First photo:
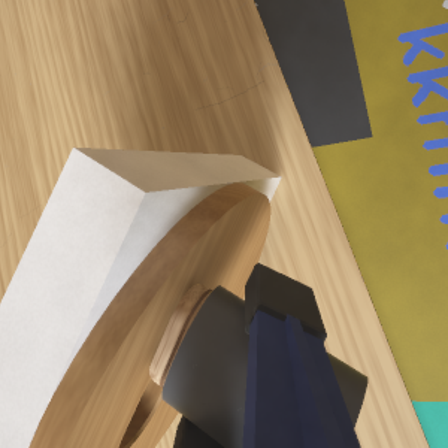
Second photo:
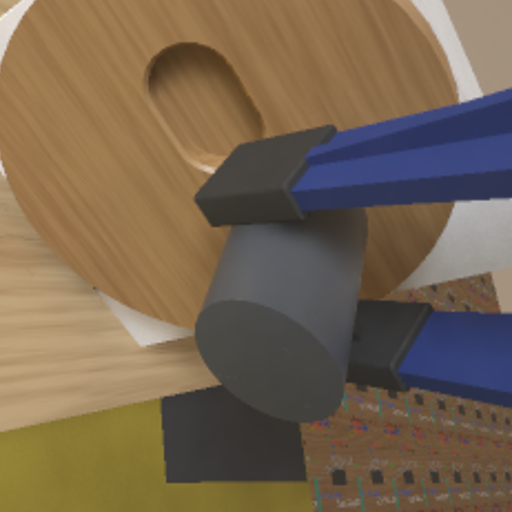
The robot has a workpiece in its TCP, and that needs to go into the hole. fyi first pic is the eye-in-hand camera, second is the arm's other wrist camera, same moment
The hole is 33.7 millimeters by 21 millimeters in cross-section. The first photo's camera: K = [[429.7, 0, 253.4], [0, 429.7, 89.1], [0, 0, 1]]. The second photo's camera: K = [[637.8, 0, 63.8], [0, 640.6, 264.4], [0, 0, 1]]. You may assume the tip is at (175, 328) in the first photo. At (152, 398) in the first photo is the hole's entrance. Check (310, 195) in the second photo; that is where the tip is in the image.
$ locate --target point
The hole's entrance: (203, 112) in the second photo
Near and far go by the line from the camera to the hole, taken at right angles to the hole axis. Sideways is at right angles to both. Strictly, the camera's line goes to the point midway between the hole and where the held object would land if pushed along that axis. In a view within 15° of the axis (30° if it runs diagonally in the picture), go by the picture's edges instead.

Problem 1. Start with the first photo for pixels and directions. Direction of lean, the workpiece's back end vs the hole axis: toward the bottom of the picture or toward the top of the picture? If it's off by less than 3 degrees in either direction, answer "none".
none
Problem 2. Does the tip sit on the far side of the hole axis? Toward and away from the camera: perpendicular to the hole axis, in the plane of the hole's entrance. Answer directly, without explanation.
No
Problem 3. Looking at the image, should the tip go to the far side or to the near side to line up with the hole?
Far side
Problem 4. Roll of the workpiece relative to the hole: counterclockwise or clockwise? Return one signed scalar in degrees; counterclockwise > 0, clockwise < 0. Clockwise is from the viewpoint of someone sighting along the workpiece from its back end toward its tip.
0
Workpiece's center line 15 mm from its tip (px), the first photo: (216, 357)
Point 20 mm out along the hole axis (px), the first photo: (201, 439)
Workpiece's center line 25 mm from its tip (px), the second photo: (293, 264)
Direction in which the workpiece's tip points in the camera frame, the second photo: [0.40, -0.66, 0.63]
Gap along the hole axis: 1 mm
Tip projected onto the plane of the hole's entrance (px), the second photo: (311, 193)
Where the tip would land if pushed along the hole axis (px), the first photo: (172, 326)
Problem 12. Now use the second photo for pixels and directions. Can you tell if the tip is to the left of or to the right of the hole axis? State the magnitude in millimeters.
30 mm right
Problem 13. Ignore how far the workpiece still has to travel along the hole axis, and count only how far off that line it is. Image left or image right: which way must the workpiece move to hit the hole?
Image left
